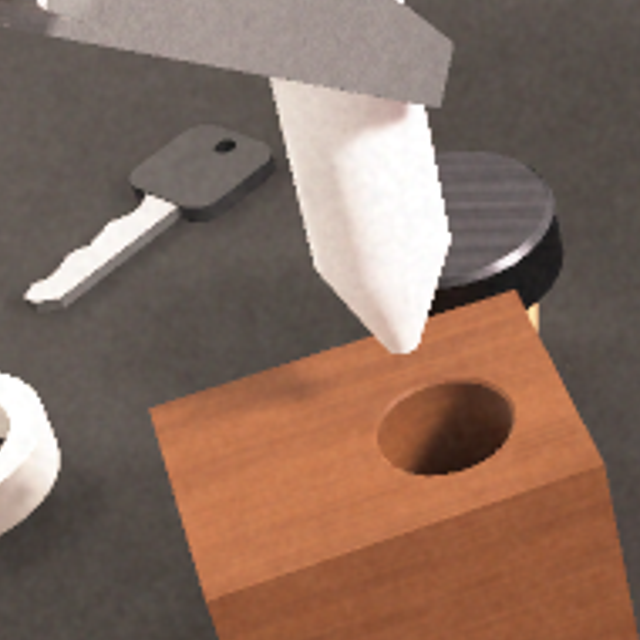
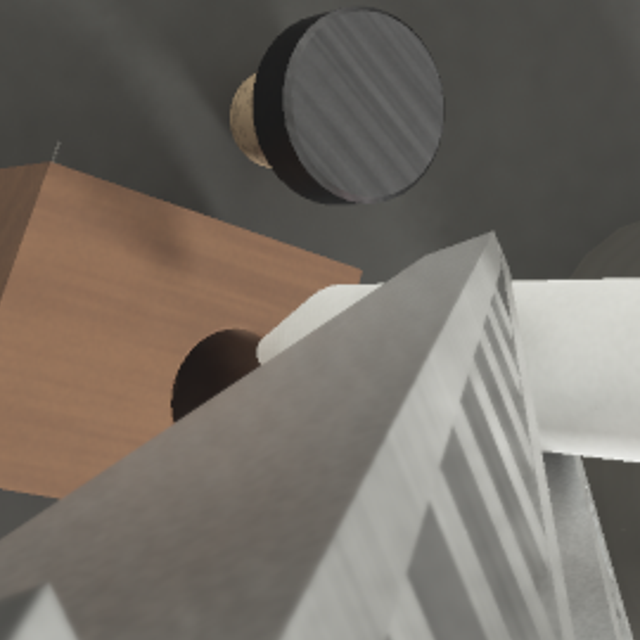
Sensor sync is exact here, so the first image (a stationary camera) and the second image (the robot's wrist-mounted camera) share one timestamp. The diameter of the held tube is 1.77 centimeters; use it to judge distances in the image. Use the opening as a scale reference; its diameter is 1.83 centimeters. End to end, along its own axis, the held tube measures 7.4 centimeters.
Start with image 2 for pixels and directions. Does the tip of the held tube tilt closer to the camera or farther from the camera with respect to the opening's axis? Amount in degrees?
Closer, 2 degrees

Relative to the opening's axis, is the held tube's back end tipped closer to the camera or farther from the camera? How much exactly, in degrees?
Farther, 2 degrees

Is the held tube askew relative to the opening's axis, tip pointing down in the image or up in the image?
Down

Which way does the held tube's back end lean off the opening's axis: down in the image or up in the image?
Up

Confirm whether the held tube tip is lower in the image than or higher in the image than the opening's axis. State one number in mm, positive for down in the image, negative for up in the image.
-6
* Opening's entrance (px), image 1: (444,425)
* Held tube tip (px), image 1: (402,343)
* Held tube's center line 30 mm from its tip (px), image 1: (361,157)
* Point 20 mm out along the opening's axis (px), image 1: (416,312)
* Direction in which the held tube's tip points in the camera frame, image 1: [0.08, 0.81, 0.58]
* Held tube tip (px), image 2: (270,351)
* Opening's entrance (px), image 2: (231,394)
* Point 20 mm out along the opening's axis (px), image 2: (309,407)
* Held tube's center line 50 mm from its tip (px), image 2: (533,363)
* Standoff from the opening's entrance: 11 mm
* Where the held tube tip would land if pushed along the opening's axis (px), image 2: (231,347)
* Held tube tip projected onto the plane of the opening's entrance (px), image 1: (417,402)
